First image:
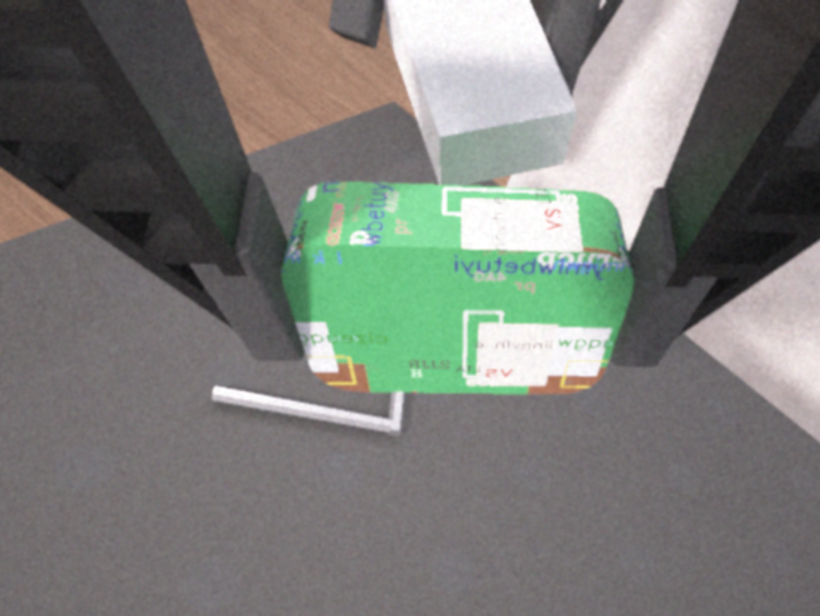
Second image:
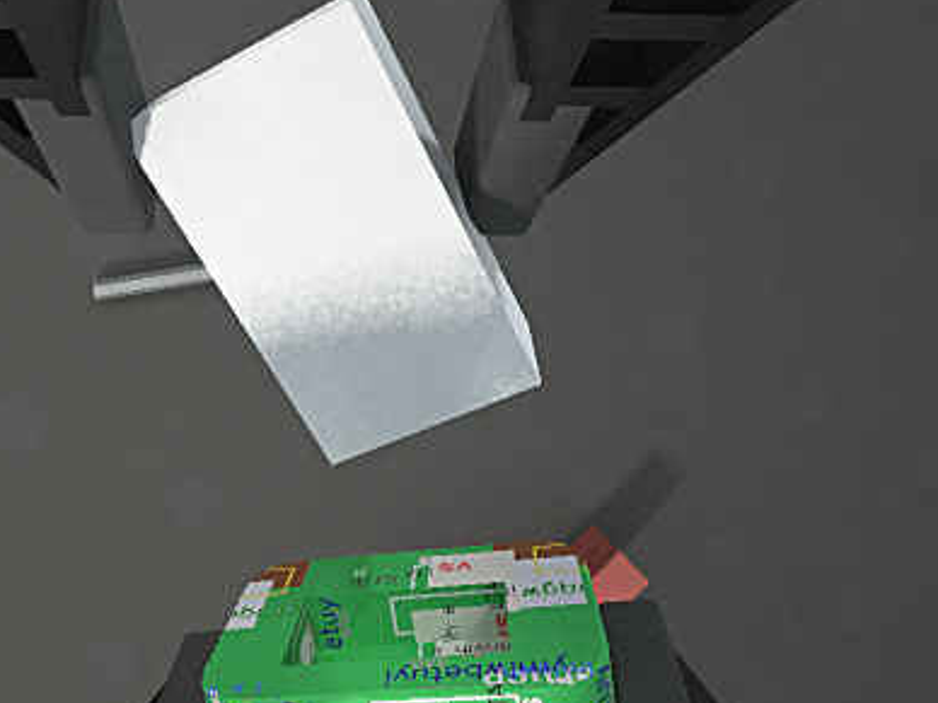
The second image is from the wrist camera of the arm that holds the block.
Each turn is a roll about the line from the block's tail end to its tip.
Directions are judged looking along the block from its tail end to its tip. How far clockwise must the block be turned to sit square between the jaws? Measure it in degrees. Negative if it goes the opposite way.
-9

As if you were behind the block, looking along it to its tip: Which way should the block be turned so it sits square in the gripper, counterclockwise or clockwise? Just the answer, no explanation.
counterclockwise

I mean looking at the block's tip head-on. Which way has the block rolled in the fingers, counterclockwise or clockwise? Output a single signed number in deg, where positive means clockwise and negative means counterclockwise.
-9

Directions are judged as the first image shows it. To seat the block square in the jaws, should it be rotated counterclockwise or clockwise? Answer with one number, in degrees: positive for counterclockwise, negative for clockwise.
-9
